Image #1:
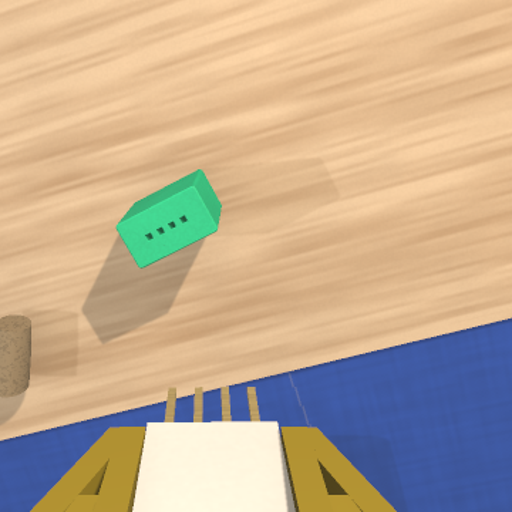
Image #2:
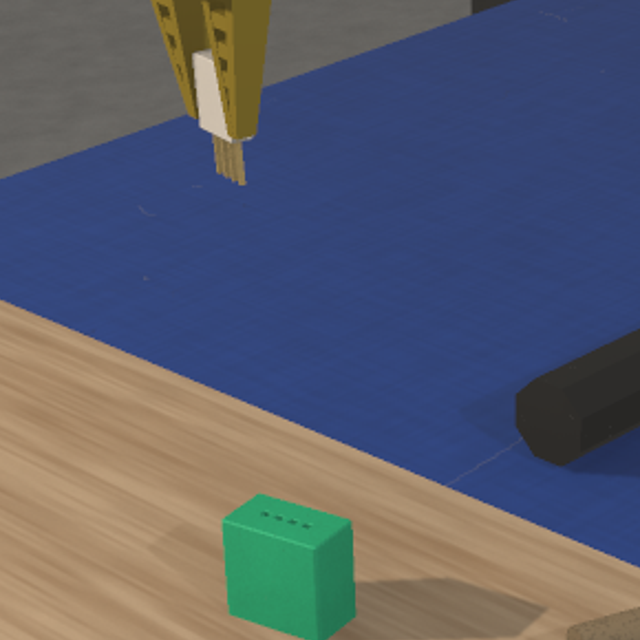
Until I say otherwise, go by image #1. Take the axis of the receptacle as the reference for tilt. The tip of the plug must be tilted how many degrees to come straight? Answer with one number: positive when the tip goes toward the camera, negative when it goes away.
+2°
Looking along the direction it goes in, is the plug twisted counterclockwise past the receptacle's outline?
No.
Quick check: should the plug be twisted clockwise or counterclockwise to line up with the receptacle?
counterclockwise
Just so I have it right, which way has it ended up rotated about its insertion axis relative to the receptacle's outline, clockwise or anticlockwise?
Clockwise
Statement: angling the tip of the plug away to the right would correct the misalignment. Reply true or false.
true
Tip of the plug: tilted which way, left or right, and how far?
4° to the left
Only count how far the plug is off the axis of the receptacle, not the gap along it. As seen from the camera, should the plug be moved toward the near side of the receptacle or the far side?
far
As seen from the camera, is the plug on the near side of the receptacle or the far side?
near
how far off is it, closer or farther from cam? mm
closer, 5 mm
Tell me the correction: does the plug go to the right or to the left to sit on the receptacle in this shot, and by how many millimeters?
To the left, 16 millimeters
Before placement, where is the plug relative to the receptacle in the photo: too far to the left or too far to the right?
It's too far to the right.
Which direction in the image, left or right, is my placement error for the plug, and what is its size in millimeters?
Right, 16 mm
